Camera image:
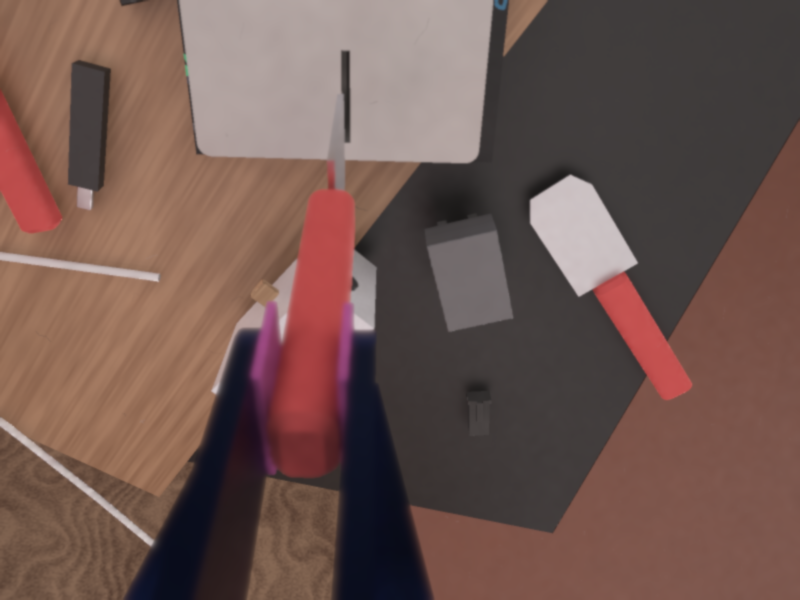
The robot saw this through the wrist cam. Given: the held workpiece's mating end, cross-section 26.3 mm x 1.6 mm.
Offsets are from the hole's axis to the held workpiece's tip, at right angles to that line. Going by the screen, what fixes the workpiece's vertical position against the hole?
Bring it higher

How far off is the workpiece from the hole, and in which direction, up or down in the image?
5.5 mm down

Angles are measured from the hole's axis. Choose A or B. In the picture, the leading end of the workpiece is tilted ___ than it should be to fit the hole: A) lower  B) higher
B

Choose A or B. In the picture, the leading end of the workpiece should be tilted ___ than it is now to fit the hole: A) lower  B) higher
A
